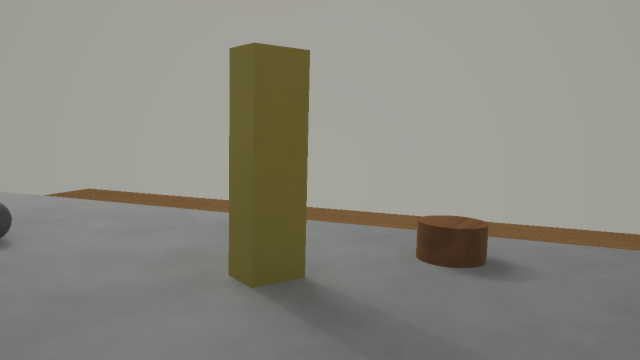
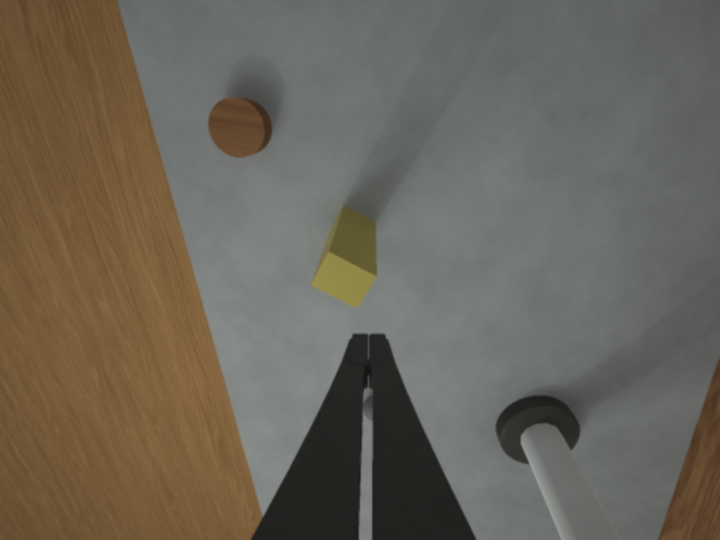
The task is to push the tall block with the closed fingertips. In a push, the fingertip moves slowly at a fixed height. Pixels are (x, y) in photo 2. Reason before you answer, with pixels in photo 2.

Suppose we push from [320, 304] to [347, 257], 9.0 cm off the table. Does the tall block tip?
Center of mass: [349, 247]
The push is 9.0 cm up, and the edge of the base is 1.3 cm past the center of mass.
Tipping takes table friction over about 0.1, and most tables have more.
Answer: Yes
